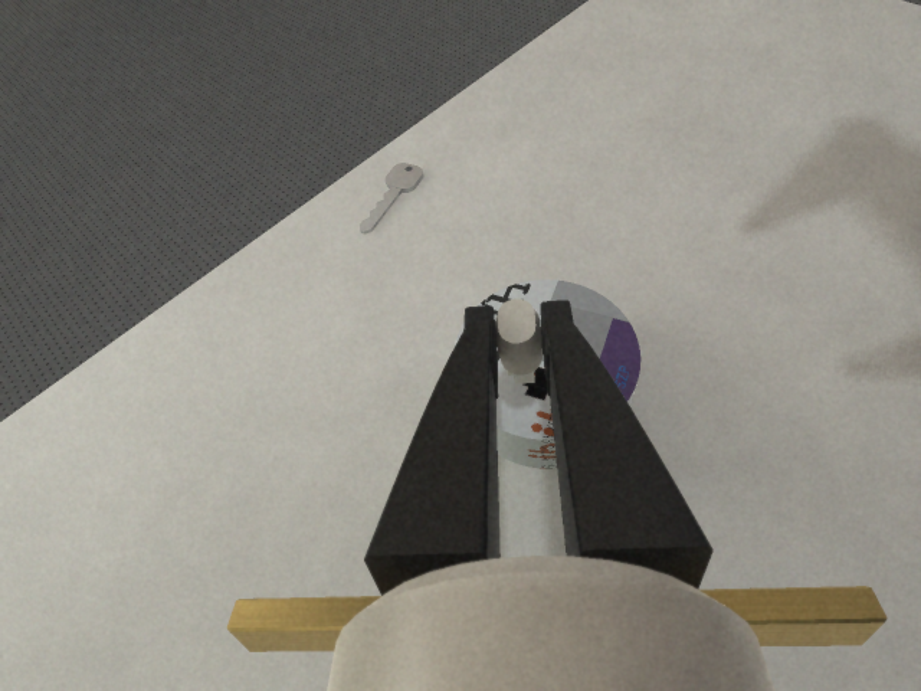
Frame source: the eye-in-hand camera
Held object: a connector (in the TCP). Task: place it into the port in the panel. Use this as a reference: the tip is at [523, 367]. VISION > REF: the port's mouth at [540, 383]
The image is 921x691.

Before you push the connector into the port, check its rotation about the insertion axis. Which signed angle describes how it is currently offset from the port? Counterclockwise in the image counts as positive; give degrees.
+22.6°

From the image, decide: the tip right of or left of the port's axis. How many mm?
Left, 5.5 mm

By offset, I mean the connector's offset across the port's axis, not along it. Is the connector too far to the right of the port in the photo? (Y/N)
N

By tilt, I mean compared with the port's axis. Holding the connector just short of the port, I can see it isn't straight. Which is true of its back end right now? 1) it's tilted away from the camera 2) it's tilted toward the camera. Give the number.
2

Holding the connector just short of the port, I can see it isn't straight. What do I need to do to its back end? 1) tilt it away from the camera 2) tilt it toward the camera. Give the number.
1
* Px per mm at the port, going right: 2.8
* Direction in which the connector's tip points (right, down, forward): [0.16, 0.42, 0.89]
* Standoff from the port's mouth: 10.5 mm
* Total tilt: 6.7°
